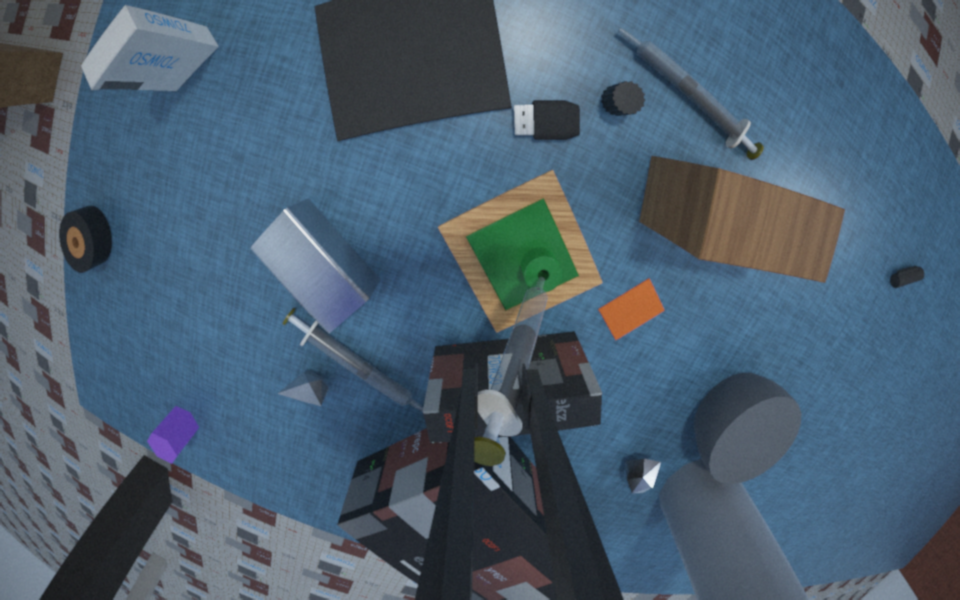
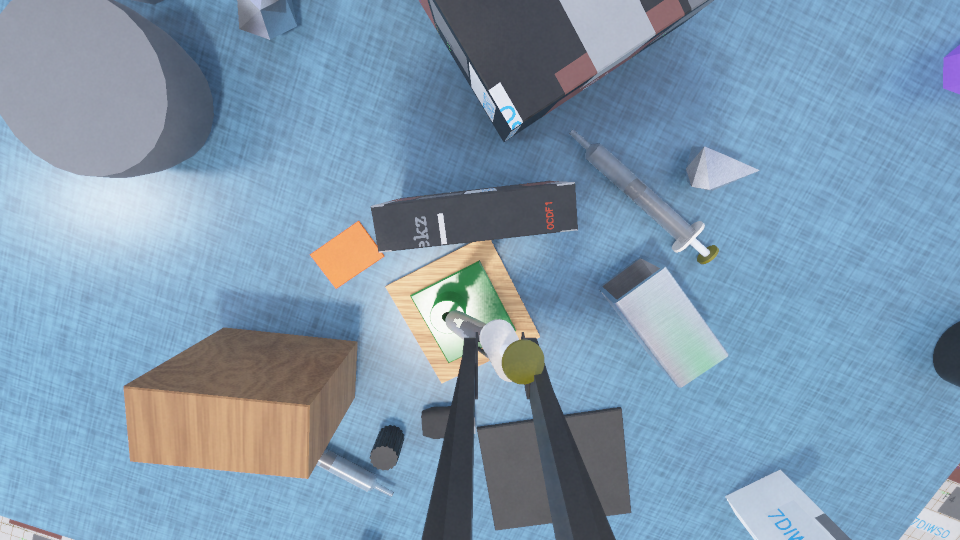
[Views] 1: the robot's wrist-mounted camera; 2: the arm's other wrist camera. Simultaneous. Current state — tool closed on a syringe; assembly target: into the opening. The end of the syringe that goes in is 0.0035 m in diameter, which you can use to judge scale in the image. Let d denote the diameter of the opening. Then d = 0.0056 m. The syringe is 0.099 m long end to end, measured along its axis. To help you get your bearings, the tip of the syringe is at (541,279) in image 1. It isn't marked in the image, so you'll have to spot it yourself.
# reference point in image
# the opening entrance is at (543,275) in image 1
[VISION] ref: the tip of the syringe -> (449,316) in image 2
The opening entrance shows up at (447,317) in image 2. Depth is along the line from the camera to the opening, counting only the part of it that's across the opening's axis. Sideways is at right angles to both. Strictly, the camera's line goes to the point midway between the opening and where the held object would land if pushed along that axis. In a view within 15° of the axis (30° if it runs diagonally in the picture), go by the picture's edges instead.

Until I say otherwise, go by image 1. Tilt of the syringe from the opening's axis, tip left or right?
right
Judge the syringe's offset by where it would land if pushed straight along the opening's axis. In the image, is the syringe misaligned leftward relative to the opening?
Yes
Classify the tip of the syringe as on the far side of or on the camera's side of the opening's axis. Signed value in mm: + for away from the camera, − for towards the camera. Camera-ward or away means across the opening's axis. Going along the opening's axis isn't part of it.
0.6
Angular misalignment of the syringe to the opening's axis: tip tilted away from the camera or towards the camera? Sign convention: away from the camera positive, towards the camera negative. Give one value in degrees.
-4
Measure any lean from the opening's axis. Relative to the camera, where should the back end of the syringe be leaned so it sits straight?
Toward the camera
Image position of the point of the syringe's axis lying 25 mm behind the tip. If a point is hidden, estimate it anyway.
(532,310)
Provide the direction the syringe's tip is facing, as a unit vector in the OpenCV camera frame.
[0.28, -0.54, 0.80]
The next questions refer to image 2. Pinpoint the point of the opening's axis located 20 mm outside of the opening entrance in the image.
(443,331)
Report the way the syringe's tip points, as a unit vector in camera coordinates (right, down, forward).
[-0.28, -0.01, 0.96]
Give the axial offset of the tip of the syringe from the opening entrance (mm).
2.8
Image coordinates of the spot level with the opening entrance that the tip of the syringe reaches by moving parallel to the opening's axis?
(449,315)
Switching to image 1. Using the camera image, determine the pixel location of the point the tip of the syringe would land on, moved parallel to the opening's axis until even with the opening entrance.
(540,277)
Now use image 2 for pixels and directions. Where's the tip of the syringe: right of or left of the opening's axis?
right
